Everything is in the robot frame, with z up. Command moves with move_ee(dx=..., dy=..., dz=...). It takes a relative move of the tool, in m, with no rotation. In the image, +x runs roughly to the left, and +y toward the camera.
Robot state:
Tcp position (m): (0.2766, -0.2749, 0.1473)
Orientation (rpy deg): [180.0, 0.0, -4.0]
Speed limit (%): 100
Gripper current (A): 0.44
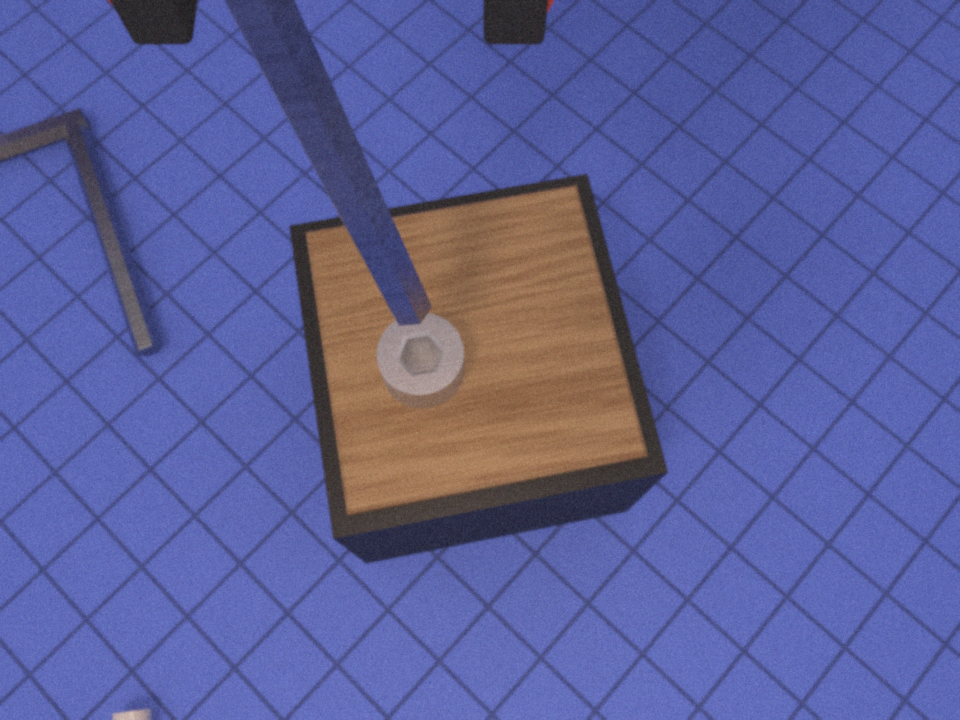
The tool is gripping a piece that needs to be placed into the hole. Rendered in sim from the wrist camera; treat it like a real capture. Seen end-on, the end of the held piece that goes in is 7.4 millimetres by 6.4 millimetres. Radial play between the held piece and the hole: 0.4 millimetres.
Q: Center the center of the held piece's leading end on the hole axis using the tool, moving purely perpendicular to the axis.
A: move_ee(dx=0.0000, dy=0.0003, dz=0.0000)
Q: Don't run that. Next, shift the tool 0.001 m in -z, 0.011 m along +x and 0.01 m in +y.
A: move_ee(dx=0.0110, dy=0.0100, dz=-0.0010)
